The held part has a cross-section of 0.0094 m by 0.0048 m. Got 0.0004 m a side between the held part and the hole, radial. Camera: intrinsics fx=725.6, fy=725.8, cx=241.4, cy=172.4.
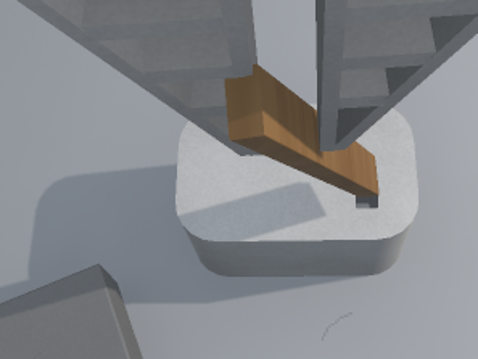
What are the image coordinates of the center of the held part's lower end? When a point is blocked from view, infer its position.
(367, 176)
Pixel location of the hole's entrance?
(366, 189)
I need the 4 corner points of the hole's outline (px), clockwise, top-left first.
(354, 170), (376, 170), (378, 208), (355, 208)
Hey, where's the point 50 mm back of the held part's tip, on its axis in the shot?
(311, 143)
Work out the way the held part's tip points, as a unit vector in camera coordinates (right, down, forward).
[0.35, 0.12, 0.93]
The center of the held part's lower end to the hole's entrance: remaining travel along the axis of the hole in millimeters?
9.1 mm
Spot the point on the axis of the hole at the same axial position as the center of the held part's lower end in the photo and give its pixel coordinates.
(368, 174)
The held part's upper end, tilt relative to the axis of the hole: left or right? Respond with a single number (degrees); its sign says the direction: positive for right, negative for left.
-12
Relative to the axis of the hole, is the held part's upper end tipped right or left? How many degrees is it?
left, 12 degrees
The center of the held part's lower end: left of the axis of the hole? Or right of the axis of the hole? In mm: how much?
left, 0.4 mm
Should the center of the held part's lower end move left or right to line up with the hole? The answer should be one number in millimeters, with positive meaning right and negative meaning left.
0.4
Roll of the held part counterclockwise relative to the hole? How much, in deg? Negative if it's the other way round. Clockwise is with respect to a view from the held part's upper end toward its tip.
2
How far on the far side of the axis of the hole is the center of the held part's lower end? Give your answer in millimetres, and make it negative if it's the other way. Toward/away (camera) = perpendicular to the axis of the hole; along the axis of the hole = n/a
-0.5
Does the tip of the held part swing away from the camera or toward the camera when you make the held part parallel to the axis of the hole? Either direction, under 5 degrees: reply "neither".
toward
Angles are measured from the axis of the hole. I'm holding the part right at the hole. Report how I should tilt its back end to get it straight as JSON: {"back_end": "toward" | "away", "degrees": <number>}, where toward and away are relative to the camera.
{"back_end": "away", "degrees": 19}
